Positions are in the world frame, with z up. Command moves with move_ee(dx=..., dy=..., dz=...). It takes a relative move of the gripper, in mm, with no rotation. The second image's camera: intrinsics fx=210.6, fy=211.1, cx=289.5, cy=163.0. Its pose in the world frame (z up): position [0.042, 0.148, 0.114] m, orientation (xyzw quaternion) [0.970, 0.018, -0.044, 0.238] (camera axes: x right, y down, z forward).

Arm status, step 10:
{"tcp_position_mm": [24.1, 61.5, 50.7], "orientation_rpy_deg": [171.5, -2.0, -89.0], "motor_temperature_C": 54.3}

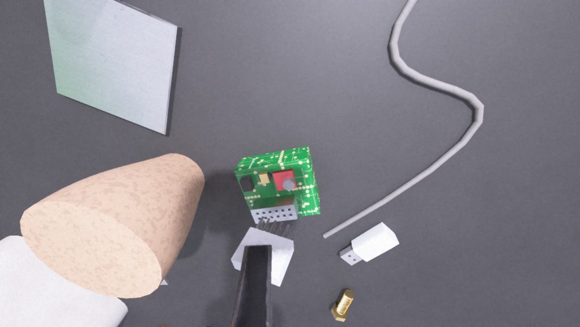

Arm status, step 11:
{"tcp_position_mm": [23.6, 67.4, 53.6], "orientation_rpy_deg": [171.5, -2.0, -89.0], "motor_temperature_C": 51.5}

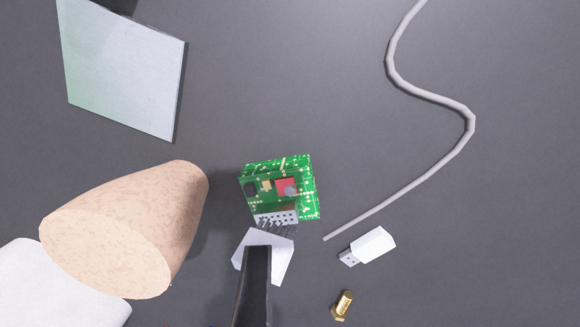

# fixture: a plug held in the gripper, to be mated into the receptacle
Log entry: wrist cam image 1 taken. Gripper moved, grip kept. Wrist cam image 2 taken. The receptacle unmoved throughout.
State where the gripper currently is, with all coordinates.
[23.6, 67.4, 53.6]
